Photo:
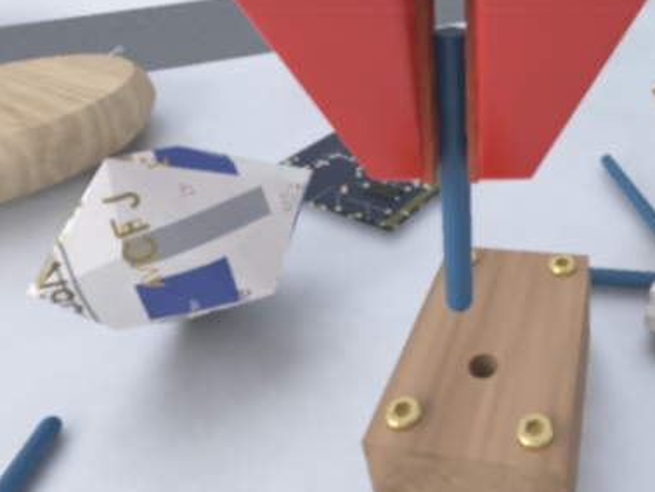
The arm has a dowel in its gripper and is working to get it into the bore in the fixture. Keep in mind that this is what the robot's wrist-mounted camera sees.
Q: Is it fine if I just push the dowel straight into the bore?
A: Not yet. Swing the dowel's tail end 4 degrees to the left, pivoting on its lower end. Move the dowel 3 mm to the right and 7 mm away from the viewer. Then push it straight in.
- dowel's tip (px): (459, 308)
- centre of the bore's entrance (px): (483, 365)
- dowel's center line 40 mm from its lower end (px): (452, 76)
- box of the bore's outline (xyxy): [468, 353, 498, 378]
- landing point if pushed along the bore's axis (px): (471, 399)
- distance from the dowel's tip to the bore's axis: 7 mm
